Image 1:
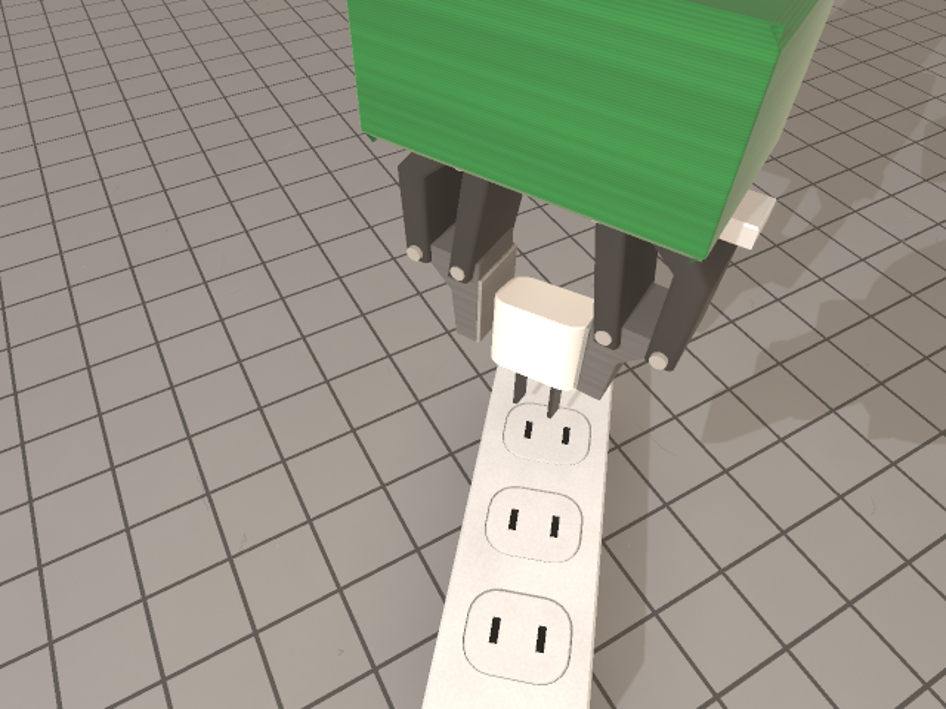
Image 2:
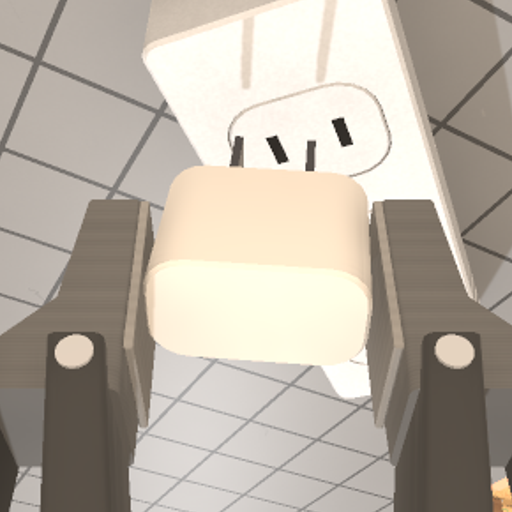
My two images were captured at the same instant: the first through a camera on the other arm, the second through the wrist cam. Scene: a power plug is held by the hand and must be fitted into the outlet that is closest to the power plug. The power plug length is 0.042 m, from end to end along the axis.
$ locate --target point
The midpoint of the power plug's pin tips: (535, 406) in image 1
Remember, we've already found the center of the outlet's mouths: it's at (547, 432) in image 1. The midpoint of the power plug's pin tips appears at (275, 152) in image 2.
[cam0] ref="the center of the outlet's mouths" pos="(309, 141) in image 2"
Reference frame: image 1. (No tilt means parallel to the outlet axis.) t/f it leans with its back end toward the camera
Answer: false
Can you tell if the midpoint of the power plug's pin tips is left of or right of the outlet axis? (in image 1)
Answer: Left
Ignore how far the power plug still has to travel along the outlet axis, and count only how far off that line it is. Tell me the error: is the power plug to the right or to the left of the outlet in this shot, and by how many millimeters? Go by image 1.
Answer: To the left, 4.8 millimeters
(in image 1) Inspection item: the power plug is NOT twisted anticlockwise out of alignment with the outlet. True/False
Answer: True
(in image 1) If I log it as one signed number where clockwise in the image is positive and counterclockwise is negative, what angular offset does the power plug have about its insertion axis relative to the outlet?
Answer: 21°
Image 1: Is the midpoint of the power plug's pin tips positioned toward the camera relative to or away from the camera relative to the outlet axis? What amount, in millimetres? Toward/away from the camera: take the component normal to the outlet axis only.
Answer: Away, 5.4 mm
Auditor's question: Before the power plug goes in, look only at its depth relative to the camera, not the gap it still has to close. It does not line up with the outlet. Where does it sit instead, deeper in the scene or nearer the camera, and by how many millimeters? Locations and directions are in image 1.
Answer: Deeper in the scene, 5.4 mm
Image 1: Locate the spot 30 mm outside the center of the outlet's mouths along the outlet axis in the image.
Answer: (554, 376)
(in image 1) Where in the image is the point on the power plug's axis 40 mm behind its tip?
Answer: (547, 307)
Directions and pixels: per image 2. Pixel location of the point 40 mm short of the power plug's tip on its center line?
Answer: (257, 305)
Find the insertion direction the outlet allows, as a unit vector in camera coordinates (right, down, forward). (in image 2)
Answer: [0.02, -0.76, 0.65]
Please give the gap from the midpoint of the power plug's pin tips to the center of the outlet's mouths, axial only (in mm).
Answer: 6.6 mm
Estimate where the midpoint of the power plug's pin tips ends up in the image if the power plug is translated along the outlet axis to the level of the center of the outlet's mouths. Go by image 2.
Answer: (275, 127)
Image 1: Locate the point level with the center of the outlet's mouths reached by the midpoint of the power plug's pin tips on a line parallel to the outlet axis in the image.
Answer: (534, 417)
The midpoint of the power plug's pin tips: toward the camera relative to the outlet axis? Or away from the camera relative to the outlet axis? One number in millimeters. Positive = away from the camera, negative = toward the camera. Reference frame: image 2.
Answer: -3.5
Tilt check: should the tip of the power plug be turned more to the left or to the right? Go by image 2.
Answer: left
